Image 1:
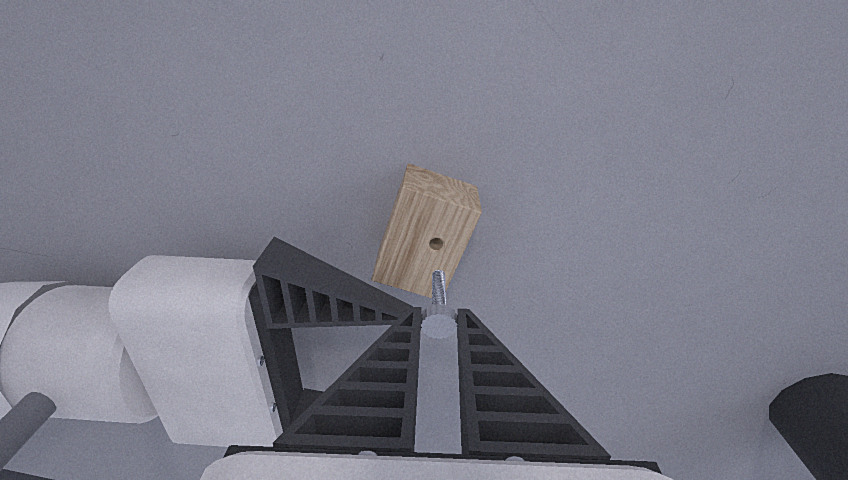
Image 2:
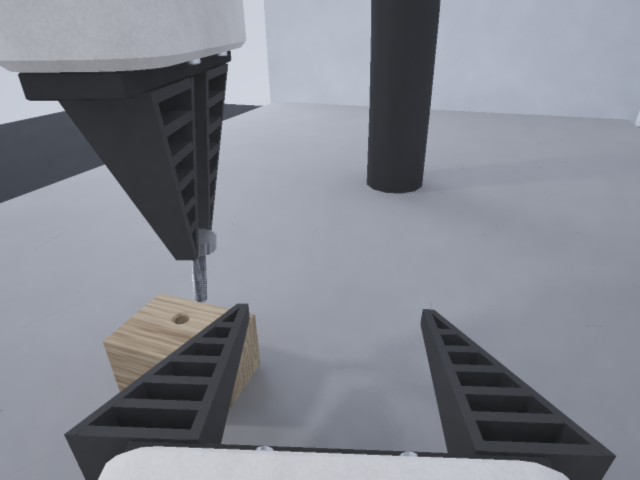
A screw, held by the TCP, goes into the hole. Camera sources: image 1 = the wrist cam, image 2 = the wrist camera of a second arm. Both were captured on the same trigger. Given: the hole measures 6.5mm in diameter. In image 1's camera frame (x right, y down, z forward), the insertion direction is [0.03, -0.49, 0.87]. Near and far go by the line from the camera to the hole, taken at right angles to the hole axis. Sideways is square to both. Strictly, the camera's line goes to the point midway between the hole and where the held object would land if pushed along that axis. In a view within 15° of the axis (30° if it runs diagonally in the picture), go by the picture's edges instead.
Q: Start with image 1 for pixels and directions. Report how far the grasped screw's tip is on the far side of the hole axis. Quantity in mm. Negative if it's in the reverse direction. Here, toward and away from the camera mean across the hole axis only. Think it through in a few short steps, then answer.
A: Image 1: tip at [438, 274], hole at [436, 245]
Image 2: tip at [200, 299], hole at [181, 318]
Let g be the gap along the axis, d the offset away from image 1's camera, and s the offset to the right in image 1
s ≈ 1.3 mm
In image 1 it looks 13.0 mm out along the axis: 0.51 g + 0.86 d - 0.01 s = 13.0
In image 2 it looks 6.0 mm out along the axis: 0.81 g - 0.24 d + 0.54 s = 6.0
Solving: g = 9.4 mm, d = 9.6 mm
So: +9.6

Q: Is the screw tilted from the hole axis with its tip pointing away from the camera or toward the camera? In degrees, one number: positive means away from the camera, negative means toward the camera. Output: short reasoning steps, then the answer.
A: Tip at [438, 274]
30 mm back along its center line: [439, 324]
If it were straight, that would be at [438, 318]
The difference has a component of 6.9 px away from the camera
At about 1.98 px/mm, that's 6.9 / 1.98 = 3.5 mm
Its tail end leans asin(3.5 / 30) = 7° that way, so its tip points toward the camera
So: -7
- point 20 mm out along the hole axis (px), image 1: [435, 269]
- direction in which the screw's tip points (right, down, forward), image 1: [0.02, -0.59, 0.80]
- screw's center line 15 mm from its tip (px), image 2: [199, 269]
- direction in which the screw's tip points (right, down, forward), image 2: [-0.10, 0.88, 0.46]
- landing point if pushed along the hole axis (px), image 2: [203, 316]
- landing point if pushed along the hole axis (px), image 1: [438, 262]

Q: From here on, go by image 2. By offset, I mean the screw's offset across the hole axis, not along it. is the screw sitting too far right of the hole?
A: yes
